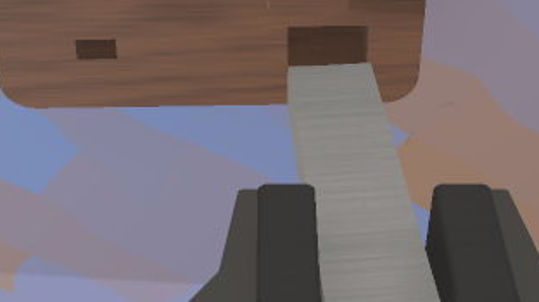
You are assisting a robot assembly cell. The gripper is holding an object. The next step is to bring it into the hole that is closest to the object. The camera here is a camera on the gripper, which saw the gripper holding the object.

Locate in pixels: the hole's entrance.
(327, 46)

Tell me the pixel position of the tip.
(328, 84)

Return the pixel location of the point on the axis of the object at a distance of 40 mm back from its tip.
(371, 282)

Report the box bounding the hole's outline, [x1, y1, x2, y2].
[287, 25, 369, 65]

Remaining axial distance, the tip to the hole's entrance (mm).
8.5 mm

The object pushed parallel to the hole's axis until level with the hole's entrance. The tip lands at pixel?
(325, 53)

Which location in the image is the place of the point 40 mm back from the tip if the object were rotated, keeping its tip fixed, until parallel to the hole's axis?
(353, 288)

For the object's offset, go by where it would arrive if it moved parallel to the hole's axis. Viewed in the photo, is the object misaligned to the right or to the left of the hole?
Left

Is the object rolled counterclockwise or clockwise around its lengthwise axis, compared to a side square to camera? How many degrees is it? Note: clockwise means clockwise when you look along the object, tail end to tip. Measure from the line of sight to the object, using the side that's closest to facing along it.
clockwise, 11.1 degrees

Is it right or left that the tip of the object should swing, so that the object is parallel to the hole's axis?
right

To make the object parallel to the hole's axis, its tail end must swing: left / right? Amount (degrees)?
left, 3.6 degrees

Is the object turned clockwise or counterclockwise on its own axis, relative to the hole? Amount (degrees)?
0.0 degrees

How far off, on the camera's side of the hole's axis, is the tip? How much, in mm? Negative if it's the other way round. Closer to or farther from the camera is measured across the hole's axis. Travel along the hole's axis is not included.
-1.7

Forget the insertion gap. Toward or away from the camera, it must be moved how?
Toward the camera
